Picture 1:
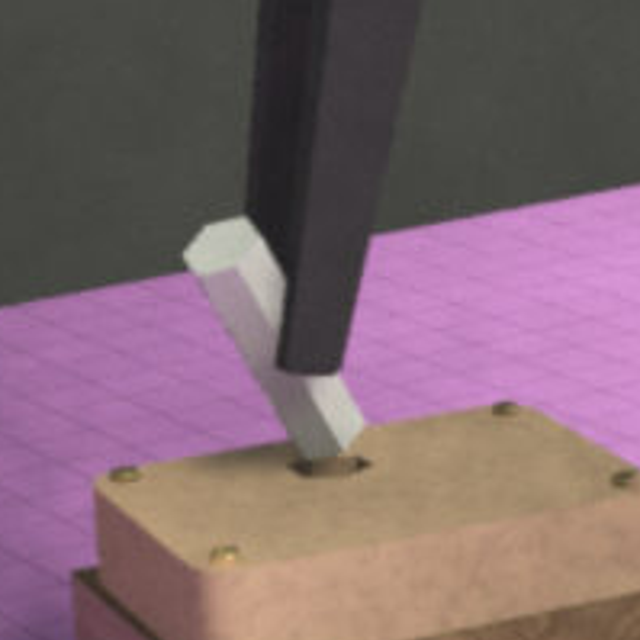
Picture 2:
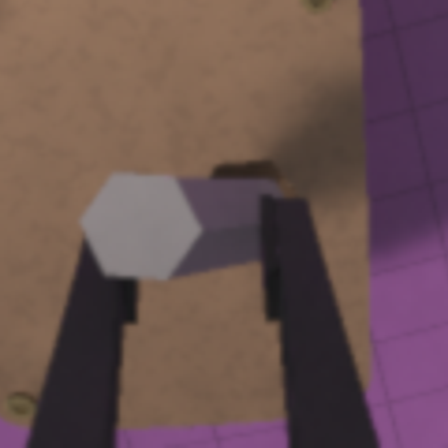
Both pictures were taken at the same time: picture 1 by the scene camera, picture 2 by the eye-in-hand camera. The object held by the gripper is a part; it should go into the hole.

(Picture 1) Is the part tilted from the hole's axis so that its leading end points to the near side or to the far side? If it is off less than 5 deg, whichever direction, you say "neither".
Far side

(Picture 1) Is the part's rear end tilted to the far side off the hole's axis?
No

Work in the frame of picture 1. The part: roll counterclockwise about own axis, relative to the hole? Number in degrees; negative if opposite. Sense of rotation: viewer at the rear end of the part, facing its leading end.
-3

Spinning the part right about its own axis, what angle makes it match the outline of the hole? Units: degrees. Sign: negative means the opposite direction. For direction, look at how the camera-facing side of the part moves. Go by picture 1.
+3

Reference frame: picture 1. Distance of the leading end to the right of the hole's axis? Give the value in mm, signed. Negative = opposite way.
+0.1

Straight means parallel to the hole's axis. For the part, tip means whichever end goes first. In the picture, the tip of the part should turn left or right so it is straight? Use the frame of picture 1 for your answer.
left

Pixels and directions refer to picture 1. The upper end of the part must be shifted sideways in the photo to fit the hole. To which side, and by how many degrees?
Right, 20°

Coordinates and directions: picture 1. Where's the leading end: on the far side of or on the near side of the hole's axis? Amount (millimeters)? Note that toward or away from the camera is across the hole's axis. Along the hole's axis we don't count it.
Far side, 0.2 mm
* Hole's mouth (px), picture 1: [329, 465]
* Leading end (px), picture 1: [328, 431]
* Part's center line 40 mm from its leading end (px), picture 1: [230, 262]
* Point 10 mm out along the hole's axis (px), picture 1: [326, 406]
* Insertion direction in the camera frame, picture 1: [0.00, 0.97, 0.24]
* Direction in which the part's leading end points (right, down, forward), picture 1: [0.26, 0.70, 0.66]
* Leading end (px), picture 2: [248, 218]
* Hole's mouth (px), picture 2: [245, 199]
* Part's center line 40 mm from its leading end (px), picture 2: [151, 225]
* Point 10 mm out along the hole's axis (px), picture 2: [249, 233]
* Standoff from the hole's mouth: 5.7 mm
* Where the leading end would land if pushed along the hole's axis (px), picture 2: [246, 199]
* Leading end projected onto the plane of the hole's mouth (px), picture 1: [330, 464]
